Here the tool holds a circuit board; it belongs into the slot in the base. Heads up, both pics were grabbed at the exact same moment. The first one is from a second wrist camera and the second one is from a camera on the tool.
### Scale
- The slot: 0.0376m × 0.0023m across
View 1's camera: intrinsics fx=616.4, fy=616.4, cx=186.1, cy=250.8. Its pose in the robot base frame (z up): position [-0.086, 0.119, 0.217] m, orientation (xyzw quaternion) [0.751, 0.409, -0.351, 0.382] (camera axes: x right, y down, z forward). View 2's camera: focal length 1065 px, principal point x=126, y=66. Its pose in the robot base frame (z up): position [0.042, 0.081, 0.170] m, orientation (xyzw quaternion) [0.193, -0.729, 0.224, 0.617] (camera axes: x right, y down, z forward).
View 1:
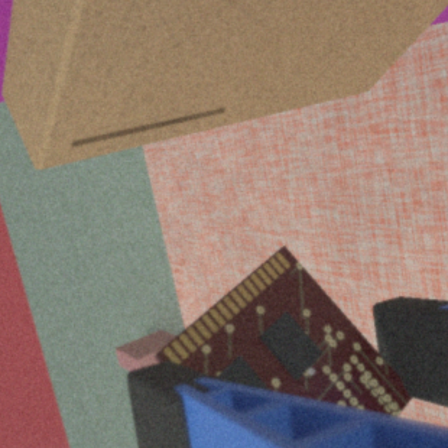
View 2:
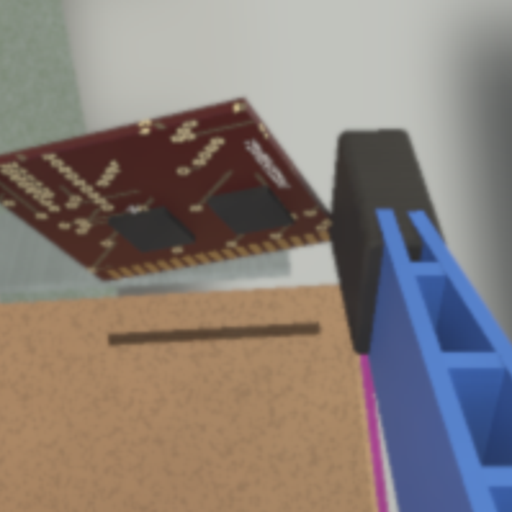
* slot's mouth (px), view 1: x=154, y=125
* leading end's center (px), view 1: x=223, y=296
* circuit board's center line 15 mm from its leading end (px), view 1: x=275, y=357
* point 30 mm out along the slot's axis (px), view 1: x=216, y=248
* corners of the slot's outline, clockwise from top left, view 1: x=73, y=141, x=227, y=106, x=223, y=112, x=71, y=147
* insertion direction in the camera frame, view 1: [-0.43, -0.87, 0.25]
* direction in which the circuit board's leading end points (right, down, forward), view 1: [-0.65, -0.76, 0.10]
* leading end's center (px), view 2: x=218, y=257
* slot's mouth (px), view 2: x=212, y=334
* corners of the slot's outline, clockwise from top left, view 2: x=108, y=333, x=319, y=322, x=320, y=334, x=108, y=346
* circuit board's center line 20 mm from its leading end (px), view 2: x=162, y=202
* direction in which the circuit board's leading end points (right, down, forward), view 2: [0.43, 0.49, 0.76]
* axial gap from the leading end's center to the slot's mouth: 0.0399 m
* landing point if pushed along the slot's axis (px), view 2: x=239, y=343
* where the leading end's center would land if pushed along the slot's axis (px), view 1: x=137, y=124

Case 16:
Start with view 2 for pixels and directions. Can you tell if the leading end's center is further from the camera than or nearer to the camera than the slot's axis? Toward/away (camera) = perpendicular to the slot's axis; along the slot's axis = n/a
nearer

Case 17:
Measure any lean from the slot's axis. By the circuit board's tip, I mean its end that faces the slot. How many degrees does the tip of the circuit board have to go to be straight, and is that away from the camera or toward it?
4°, away from the camera

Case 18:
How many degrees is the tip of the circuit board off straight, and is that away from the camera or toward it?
4°, toward the camera

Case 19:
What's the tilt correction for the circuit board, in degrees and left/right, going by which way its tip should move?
16° left

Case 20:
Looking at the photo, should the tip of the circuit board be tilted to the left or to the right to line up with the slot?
To the left.

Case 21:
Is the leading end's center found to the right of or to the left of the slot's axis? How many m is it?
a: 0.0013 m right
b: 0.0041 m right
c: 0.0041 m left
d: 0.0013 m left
b

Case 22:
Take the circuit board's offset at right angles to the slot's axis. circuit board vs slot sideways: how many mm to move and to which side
4.1 mm, left

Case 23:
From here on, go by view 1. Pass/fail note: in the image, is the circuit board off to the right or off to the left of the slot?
Off to the left
